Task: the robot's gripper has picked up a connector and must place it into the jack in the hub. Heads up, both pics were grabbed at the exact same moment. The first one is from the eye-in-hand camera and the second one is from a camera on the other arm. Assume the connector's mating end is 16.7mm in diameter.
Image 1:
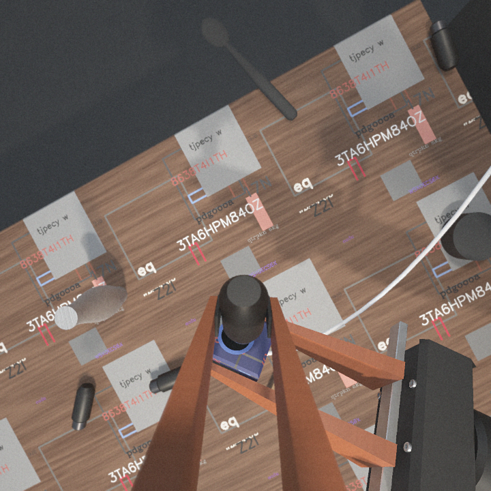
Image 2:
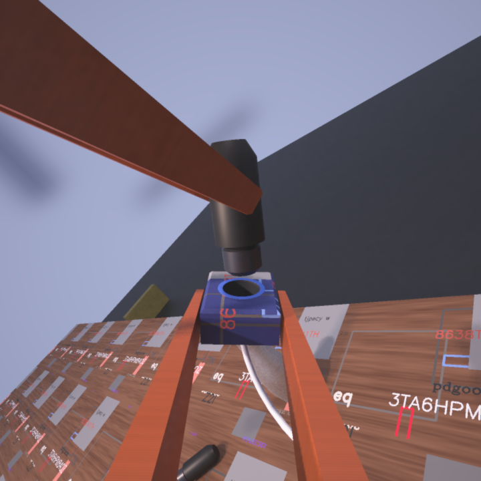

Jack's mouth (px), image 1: x=236, y=335
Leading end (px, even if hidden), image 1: x=243, y=330
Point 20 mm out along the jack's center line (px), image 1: x=241, y=322
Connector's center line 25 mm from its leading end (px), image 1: x=243, y=315
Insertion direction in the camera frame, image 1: [-0.15, 0.57, 0.81]
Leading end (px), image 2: x=243, y=271
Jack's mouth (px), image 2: x=241, y=287
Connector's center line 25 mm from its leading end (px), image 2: x=237, y=216
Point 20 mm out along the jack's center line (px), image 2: x=242, y=246
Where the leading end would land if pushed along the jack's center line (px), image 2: x=243, y=290
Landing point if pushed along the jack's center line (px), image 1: x=240, y=336

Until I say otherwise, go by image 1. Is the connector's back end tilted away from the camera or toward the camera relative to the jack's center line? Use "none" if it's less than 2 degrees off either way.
Toward

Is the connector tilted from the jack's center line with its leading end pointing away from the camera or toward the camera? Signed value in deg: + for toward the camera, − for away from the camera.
-7

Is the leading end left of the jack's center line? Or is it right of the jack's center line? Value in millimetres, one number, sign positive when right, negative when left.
+2.6

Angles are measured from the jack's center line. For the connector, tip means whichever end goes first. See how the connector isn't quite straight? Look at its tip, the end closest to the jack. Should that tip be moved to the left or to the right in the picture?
Left

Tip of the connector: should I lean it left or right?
Left.

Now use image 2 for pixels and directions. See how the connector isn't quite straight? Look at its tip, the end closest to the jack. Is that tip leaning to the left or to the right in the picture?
Right
